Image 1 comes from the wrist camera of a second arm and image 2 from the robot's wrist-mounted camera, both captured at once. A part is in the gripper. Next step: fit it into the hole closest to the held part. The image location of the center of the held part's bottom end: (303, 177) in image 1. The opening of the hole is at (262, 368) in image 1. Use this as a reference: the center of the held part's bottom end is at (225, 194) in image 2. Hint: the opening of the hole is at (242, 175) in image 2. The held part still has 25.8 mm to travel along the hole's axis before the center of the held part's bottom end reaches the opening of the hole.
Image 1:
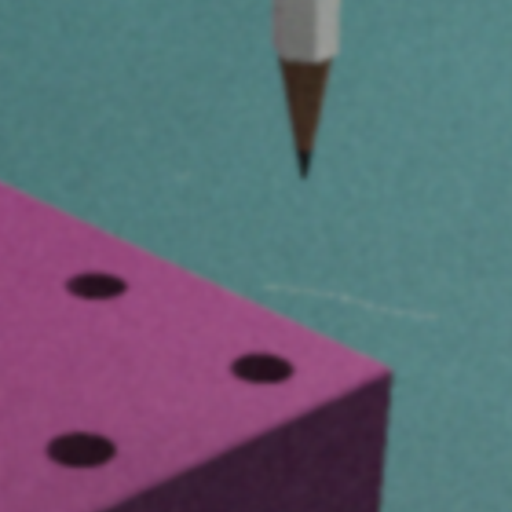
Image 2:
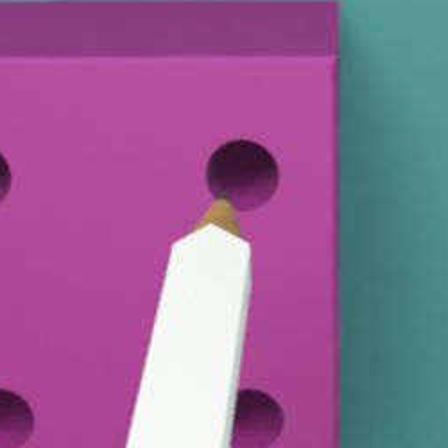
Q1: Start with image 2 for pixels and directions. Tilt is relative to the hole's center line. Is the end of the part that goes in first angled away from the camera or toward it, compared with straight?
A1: toward

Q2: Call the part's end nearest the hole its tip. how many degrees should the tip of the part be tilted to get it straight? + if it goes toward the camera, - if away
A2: -4°

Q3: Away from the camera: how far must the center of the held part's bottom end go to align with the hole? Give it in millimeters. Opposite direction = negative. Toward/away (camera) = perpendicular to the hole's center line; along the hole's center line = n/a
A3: 6

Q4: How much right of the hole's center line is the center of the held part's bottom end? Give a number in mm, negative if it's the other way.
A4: -1
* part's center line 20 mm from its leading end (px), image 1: (305, 32)
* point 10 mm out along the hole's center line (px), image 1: (266, 301)
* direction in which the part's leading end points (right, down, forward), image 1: [-0.06, 0.85, 0.53]
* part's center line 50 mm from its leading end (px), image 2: (182, 430)
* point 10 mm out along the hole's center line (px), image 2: (237, 202)
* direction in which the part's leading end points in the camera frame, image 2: [0.02, -0.55, 0.83]
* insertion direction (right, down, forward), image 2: [0.02, -0.49, 0.87]
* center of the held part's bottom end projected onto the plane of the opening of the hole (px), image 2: (239, 126)
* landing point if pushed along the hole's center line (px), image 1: (291, 354)
